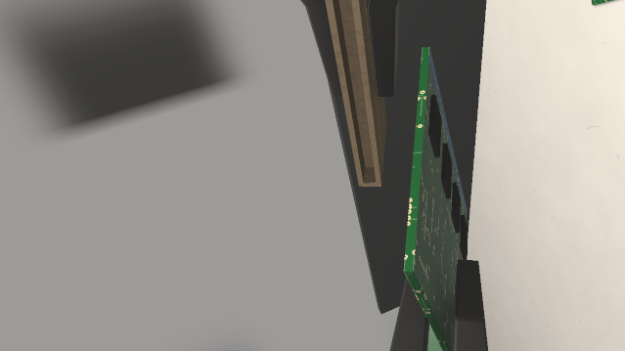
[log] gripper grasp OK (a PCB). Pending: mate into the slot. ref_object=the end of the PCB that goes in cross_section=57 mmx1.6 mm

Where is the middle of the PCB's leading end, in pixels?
(448, 142)
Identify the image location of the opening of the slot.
(357, 105)
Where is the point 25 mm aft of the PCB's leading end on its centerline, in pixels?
(445, 227)
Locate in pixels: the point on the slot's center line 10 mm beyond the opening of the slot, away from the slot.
(354, 137)
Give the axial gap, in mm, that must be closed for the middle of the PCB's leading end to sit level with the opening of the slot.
2.9 mm
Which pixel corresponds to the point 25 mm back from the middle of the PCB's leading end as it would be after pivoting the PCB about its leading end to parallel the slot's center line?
(448, 227)
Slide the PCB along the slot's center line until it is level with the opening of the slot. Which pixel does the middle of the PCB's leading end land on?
(448, 133)
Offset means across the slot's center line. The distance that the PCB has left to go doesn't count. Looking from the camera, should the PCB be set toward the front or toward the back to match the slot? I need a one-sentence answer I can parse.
It should be set toward the front.
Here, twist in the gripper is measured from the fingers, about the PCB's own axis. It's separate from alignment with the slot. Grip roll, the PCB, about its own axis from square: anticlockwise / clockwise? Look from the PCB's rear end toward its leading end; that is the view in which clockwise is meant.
anticlockwise
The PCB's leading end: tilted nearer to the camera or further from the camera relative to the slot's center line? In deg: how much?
nearer, 1°
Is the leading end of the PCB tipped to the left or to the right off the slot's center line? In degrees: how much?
right, 2°
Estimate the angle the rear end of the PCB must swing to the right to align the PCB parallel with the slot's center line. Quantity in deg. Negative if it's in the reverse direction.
2
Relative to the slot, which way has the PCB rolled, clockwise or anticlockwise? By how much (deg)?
anticlockwise, 11°
